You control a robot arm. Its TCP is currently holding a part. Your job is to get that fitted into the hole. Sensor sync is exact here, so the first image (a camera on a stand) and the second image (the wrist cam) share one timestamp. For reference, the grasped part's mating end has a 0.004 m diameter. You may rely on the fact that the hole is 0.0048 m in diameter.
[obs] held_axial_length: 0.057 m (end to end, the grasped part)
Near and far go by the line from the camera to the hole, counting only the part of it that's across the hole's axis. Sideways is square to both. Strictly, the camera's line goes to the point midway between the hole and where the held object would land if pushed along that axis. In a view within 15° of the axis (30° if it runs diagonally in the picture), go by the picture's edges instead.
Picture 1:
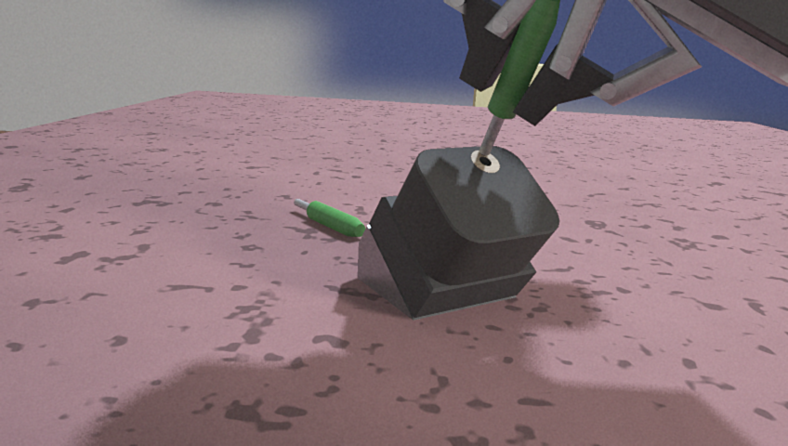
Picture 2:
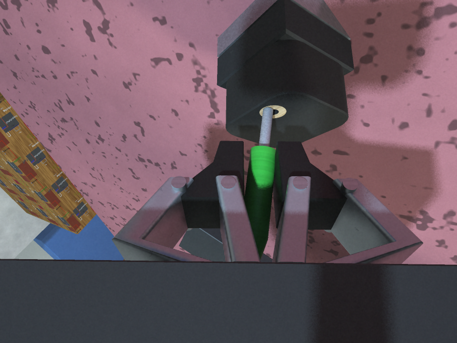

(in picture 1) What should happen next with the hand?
Tilt the part's tail end 7° to the right, pivoting on its tip. Move the part 2.0 mm to the right and 3.3 mm nearer to the camera. Then guide it straight in.
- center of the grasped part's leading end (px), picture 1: (483, 153)
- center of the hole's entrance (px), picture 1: (485, 161)
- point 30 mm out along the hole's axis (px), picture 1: (527, 93)
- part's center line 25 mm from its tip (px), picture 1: (509, 92)
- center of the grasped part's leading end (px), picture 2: (268, 108)
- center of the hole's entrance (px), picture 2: (272, 112)
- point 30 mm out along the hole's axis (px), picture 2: (275, 183)
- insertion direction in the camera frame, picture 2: [0.01, -0.95, 0.32]
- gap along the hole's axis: 0.3 mm
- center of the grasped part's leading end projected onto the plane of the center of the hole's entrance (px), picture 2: (268, 108)
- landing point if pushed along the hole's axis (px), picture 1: (483, 153)
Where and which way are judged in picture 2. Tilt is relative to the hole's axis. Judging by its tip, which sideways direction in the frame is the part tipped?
Right
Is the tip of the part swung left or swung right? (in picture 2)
It's swung right.
